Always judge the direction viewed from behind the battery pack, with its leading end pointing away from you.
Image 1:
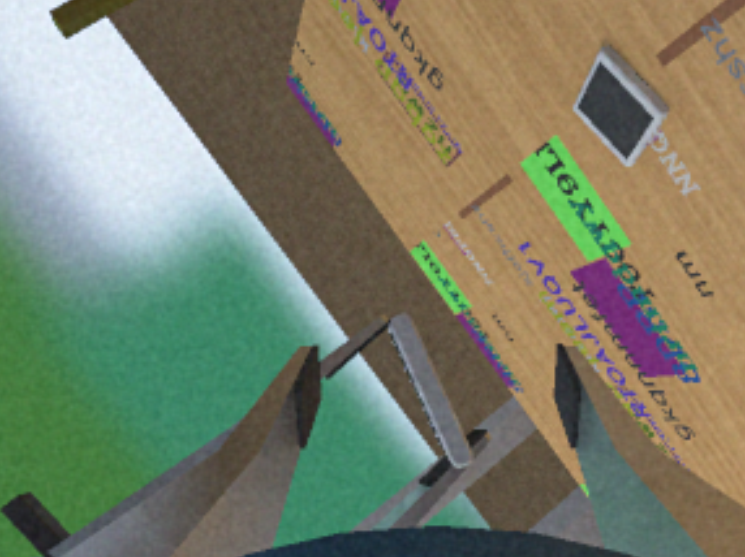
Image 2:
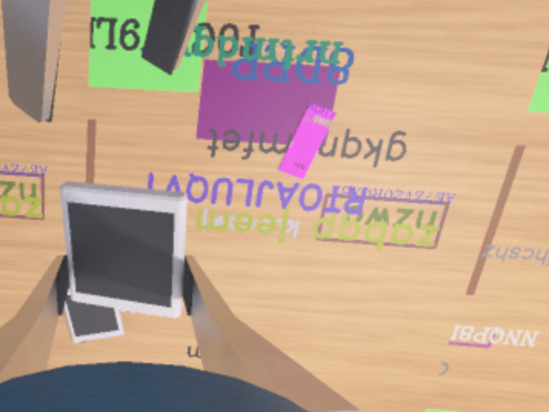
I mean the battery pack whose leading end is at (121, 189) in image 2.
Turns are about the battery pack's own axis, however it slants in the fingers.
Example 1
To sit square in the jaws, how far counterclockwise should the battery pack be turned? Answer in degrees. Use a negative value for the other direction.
-17
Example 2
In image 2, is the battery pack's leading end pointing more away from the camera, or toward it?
Toward
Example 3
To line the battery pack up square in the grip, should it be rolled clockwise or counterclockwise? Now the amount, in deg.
17° clockwise
